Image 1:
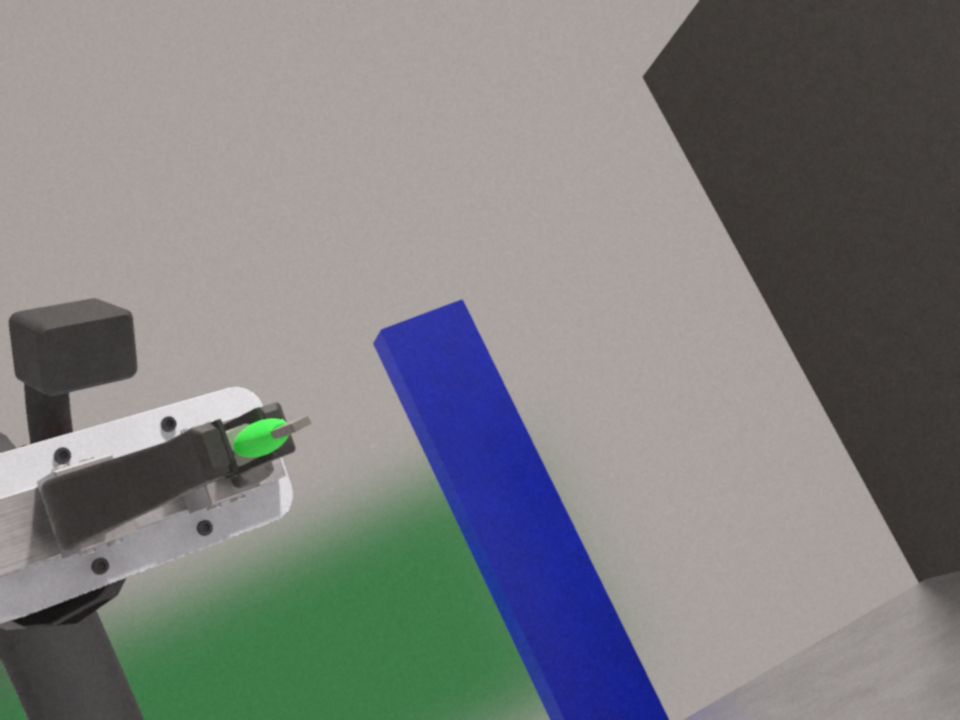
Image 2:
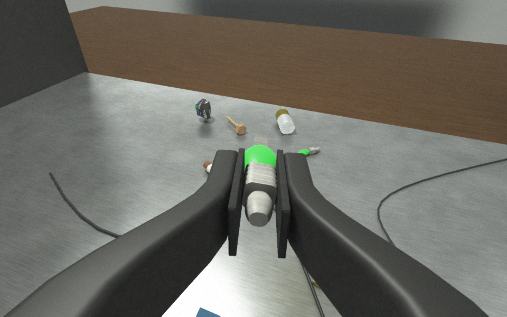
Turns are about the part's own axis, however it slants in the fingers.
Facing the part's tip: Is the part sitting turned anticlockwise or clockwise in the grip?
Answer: anticlockwise
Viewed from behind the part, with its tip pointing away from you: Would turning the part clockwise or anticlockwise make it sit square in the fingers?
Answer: anticlockwise
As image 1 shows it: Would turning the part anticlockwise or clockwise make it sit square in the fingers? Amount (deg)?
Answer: clockwise, 8 deg
